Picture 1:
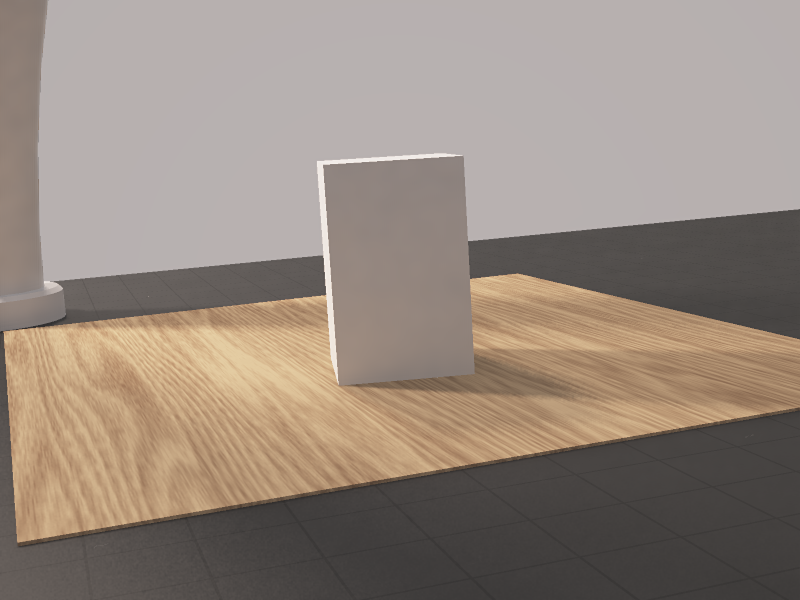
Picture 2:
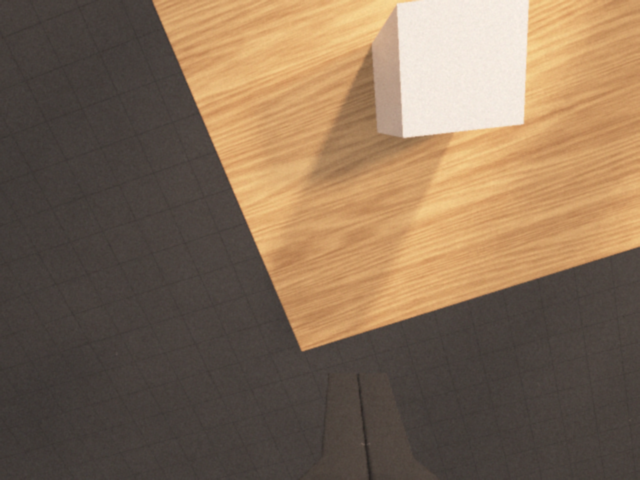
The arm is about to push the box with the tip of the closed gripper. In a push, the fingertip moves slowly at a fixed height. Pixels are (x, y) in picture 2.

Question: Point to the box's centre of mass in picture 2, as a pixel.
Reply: (435, 77)

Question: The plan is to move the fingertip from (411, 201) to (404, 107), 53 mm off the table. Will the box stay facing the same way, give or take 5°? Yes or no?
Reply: No
